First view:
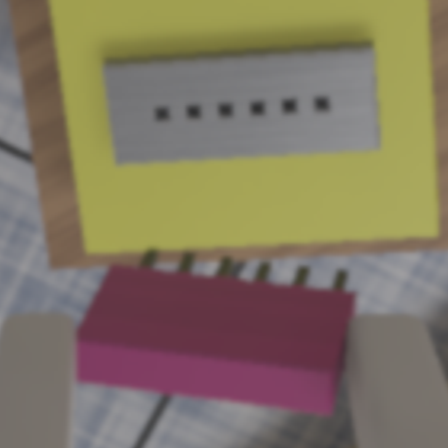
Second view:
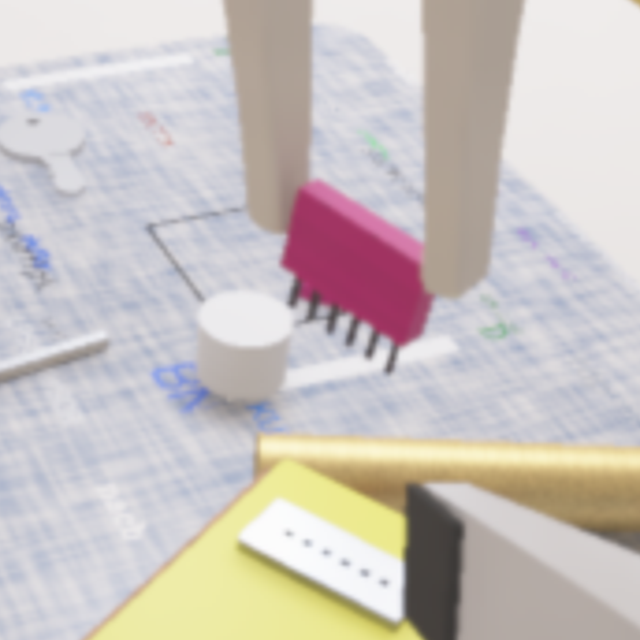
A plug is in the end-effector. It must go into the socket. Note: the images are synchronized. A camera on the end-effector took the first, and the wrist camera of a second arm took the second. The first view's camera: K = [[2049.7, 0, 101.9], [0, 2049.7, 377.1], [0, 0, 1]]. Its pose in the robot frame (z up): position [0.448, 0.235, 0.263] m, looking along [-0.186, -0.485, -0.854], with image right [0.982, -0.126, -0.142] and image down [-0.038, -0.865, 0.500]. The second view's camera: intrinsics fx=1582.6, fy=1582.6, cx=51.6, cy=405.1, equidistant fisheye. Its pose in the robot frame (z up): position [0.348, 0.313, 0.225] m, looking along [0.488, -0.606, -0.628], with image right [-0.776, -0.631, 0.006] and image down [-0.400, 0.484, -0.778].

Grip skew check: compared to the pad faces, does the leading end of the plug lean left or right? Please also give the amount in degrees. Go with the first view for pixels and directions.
right, 13.9°
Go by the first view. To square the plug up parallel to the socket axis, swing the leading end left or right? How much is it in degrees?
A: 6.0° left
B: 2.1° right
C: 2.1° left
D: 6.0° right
A
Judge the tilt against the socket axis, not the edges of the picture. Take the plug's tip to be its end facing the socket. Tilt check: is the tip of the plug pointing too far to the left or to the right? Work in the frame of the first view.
right
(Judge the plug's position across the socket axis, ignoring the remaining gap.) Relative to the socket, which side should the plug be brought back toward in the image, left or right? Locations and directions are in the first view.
Left
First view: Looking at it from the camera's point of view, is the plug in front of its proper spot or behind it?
front
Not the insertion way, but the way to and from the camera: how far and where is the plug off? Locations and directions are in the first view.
3 mm too close to the camera
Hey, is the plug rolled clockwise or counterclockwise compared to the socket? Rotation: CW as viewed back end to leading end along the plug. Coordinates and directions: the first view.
clockwise
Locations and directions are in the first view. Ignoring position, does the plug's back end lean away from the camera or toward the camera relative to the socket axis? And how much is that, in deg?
away, 2.7°
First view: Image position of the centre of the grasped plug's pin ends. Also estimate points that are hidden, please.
[246, 263]
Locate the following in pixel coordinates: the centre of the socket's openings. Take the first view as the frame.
[240, 109]
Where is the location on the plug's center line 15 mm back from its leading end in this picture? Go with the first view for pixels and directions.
[212, 346]
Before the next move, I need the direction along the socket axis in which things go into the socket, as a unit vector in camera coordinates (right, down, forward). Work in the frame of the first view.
[0.14, -0.50, 0.85]
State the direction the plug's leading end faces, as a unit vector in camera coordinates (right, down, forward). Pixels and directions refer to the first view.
[0.25, -0.52, 0.82]
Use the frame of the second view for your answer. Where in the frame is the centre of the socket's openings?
[335, 557]
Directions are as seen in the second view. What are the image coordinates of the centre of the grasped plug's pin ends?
[339, 338]
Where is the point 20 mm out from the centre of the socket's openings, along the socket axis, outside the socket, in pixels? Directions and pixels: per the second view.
[352, 459]
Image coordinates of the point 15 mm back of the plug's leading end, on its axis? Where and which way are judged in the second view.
[363, 252]
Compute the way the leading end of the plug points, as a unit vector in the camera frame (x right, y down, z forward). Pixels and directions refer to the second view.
[-0.10, 0.74, 0.67]
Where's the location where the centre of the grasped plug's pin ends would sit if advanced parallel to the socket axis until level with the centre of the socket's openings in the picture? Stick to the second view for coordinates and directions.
[307, 552]
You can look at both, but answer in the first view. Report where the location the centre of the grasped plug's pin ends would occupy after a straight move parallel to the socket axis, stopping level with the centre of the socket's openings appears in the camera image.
[277, 91]
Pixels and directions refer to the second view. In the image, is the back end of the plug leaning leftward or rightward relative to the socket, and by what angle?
Rightward, 6.3°
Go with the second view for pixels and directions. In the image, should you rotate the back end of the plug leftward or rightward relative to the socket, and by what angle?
Leftward, 6.3°
